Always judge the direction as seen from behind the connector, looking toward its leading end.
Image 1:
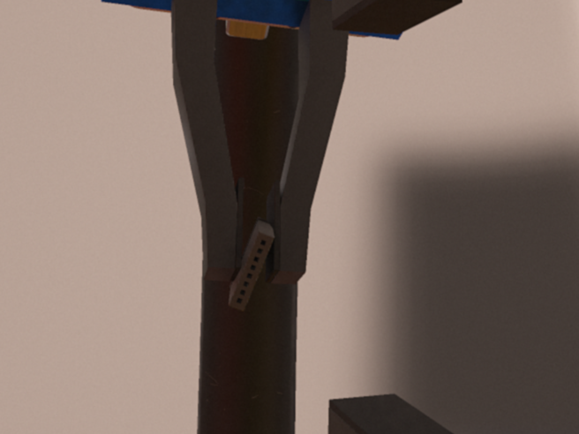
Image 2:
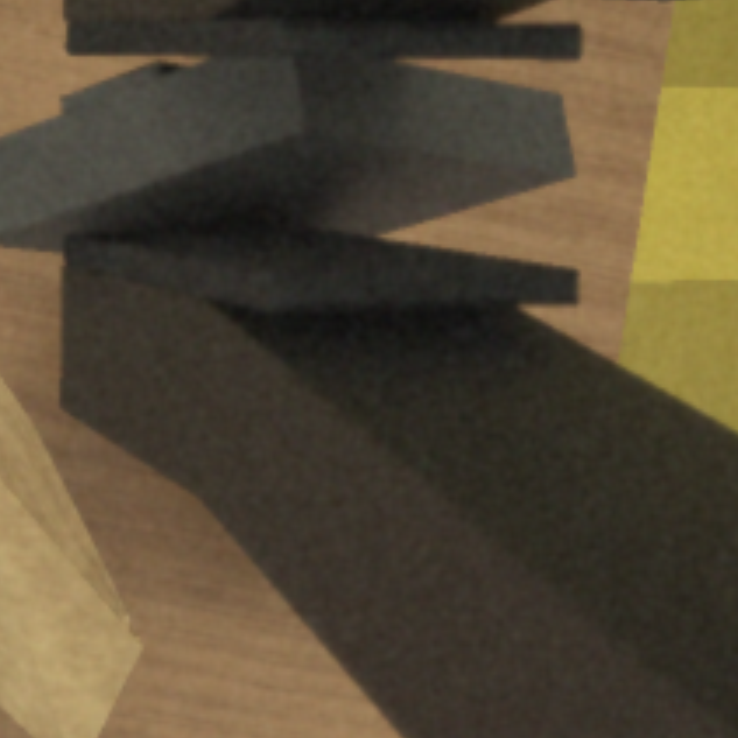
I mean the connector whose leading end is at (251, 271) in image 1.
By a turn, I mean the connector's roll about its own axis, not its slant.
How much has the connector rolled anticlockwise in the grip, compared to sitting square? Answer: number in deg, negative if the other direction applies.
17
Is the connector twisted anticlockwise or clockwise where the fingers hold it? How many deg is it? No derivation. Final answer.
Anticlockwise, 17°
